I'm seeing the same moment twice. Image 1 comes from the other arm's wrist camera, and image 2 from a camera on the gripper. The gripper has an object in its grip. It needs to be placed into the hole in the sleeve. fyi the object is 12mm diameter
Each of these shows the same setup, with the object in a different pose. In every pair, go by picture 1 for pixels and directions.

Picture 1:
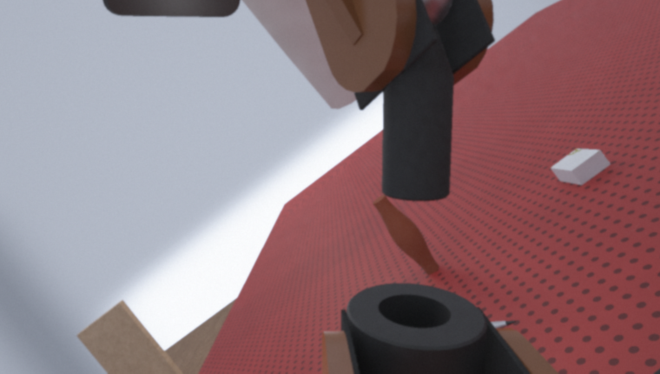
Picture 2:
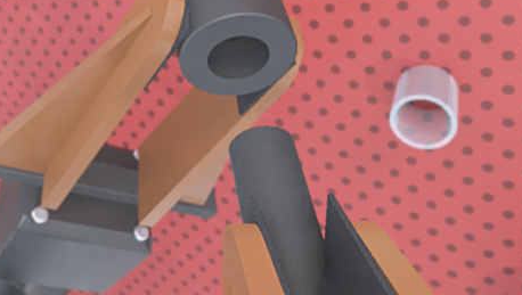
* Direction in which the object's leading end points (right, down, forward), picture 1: [0.02, 0.99, 0.15]

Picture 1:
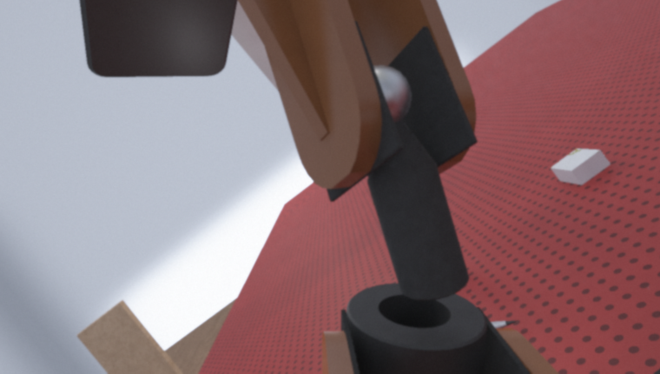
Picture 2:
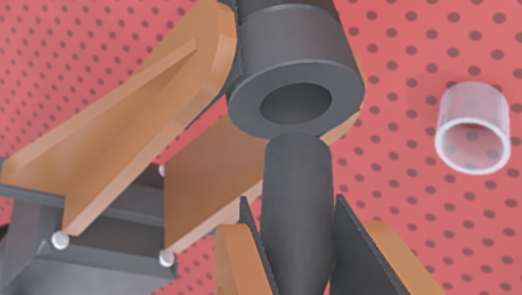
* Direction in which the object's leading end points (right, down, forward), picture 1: [0.31, 0.95, 0.10]

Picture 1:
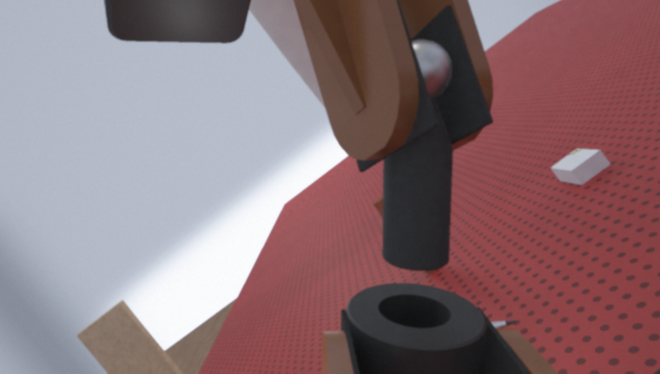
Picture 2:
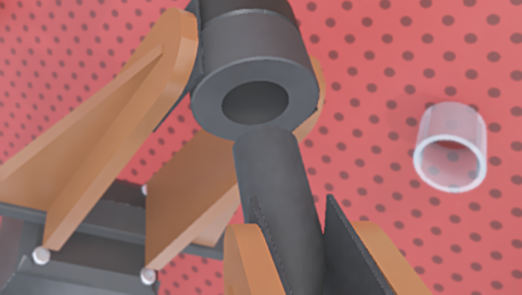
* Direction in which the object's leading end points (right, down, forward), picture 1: [0.02, 0.99, 0.15]

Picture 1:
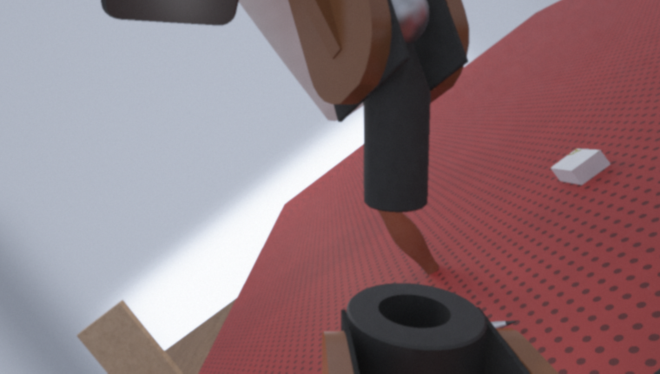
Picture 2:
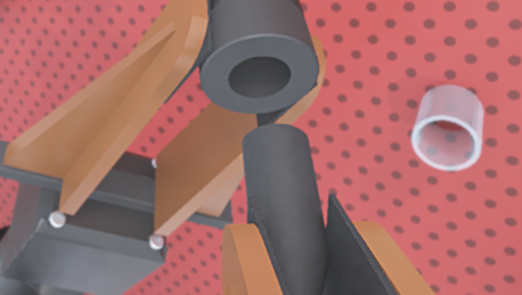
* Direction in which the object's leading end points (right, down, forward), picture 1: [0.04, 0.98, 0.21]

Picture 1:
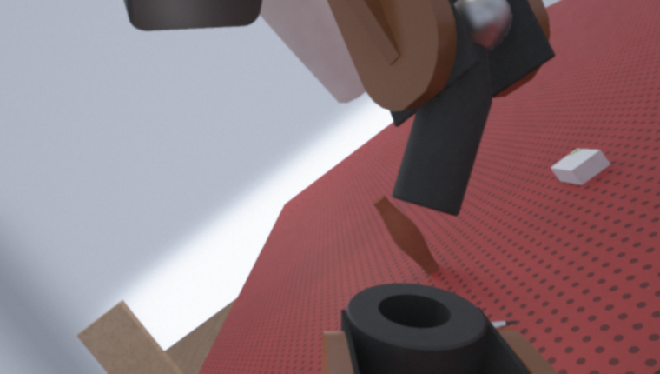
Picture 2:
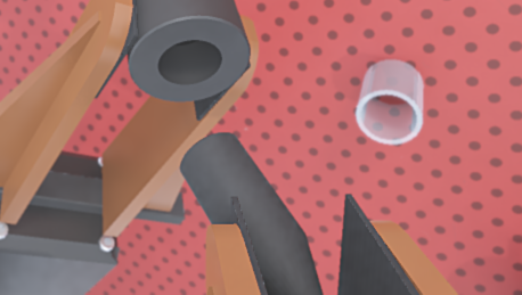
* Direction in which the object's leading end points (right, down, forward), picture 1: [-0.28, 0.96, 0.01]
